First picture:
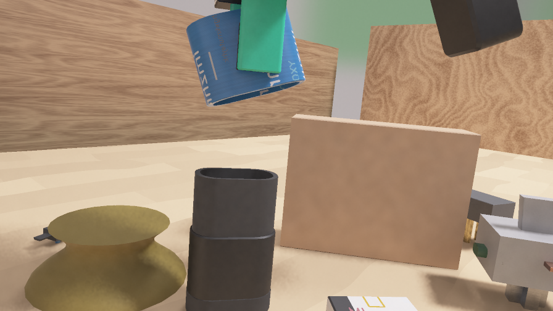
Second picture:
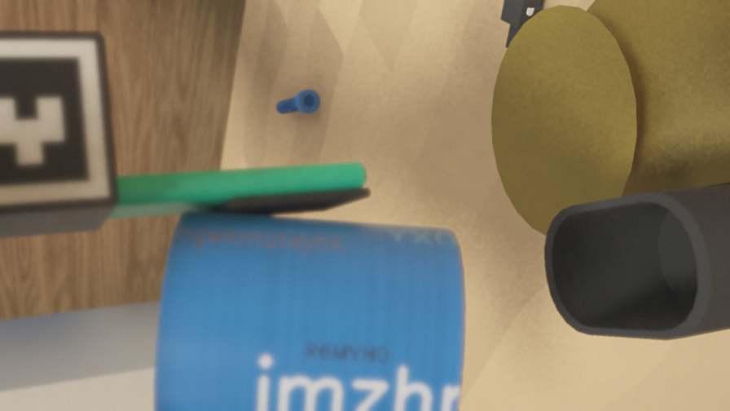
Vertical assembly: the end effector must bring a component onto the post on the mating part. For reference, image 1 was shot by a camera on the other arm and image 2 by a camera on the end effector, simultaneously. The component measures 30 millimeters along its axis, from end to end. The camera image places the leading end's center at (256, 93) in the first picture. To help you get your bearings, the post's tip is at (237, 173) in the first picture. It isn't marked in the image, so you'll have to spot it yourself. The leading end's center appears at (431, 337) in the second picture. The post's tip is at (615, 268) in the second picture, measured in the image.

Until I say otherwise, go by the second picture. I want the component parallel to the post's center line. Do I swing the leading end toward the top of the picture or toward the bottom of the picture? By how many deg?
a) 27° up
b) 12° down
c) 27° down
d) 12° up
d

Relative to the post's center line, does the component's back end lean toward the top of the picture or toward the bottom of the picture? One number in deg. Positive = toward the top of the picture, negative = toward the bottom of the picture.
12

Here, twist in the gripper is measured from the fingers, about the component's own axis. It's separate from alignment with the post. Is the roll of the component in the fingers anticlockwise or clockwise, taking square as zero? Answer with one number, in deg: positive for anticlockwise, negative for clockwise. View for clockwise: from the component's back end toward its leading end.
1

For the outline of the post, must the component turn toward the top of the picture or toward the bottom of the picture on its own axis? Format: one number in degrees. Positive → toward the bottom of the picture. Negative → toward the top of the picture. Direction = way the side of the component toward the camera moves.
-1

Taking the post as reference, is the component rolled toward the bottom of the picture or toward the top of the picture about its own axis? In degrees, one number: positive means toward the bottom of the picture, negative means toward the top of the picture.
1

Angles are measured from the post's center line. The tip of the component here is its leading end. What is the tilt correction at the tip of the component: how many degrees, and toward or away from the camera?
17° away from the camera

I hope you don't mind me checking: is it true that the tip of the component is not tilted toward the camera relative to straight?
No

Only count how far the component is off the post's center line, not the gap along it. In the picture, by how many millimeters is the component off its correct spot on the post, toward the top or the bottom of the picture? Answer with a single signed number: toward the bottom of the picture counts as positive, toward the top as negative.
+5.5 mm

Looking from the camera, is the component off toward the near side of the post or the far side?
Near side

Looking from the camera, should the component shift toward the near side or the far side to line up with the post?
Far side
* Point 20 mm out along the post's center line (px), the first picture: (240, 126)
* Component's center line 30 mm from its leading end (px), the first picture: (236, 20)
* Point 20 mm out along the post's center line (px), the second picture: (501, 283)
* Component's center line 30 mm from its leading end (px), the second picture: (189, 322)
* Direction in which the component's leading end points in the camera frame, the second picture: [1.00, 0.07, 0.07]
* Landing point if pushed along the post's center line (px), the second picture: (643, 302)
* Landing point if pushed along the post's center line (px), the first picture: (250, 176)
